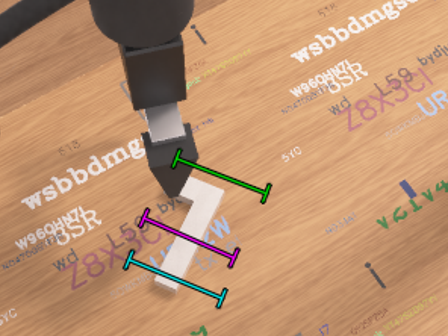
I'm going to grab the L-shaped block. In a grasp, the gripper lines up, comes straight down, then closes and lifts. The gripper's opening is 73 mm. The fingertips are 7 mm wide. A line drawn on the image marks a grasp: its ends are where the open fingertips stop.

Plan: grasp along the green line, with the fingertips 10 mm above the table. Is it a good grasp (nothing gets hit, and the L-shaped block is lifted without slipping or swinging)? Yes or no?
No
